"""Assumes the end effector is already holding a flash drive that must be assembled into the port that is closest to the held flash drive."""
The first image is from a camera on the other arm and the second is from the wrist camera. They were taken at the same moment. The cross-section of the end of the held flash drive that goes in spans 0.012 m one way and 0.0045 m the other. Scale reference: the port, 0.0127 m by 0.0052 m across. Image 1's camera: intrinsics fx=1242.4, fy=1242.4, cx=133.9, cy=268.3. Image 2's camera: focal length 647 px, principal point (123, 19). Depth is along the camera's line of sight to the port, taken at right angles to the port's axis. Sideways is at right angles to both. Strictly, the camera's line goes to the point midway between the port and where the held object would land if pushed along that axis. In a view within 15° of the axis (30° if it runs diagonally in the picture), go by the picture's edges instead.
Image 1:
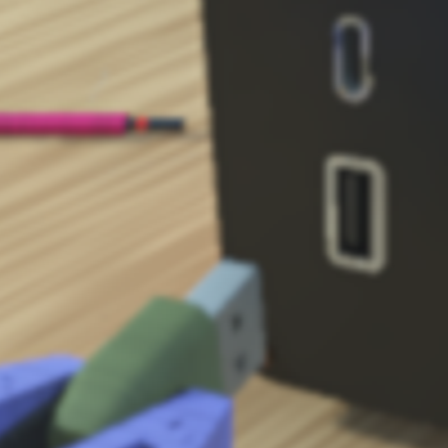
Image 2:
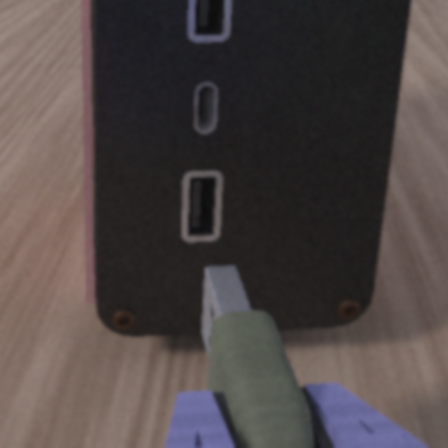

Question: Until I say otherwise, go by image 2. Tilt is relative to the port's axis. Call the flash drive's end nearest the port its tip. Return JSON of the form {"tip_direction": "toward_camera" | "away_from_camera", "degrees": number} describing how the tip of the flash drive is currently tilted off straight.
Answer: {"tip_direction": "toward_camera", "degrees": 2}
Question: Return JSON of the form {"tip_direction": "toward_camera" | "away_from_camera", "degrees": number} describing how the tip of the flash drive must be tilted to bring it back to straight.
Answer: {"tip_direction": "away_from_camera", "degrees": 2}
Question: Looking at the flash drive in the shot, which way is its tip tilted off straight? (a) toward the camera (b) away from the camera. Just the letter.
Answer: a
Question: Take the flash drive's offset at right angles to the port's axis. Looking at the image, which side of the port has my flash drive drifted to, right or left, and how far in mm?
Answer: Left, 2.0 mm
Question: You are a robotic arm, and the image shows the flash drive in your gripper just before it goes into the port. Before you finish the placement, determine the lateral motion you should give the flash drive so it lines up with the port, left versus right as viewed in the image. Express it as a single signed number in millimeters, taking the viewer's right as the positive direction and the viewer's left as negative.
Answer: +2.0 mm
